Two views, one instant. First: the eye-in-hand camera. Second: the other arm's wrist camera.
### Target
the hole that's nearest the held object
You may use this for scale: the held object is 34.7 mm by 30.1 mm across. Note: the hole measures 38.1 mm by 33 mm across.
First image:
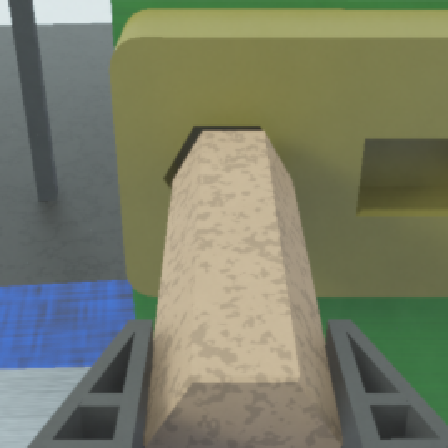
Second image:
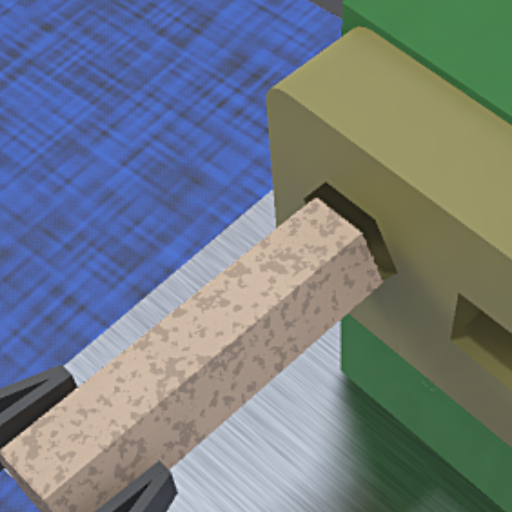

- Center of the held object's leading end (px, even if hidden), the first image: (232, 179)
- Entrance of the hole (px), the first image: (226, 178)
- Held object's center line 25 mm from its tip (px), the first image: (234, 219)
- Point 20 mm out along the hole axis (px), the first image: (227, 209)
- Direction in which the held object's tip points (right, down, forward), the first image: [-0.01, -0.55, 0.83]
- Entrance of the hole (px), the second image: (349, 235)
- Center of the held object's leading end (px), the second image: (340, 245)
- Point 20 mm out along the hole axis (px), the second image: (300, 276)
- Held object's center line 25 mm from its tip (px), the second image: (276, 298)
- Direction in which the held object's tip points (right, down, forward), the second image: [0.69, -0.60, 0.40]
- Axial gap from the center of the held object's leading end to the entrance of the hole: 5.7 mm
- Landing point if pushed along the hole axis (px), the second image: (353, 233)
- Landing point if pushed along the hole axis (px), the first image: (232, 171)
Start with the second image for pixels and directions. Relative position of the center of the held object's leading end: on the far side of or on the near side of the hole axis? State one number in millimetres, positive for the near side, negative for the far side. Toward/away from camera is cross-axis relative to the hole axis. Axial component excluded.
2.8
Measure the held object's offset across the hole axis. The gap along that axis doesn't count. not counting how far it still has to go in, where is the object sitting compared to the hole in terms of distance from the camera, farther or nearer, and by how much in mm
nearer, 2.8 mm
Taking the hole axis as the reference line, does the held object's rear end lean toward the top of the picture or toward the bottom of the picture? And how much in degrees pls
0°
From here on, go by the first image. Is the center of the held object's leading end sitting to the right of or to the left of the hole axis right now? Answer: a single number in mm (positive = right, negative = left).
1.8
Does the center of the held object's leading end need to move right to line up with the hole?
No
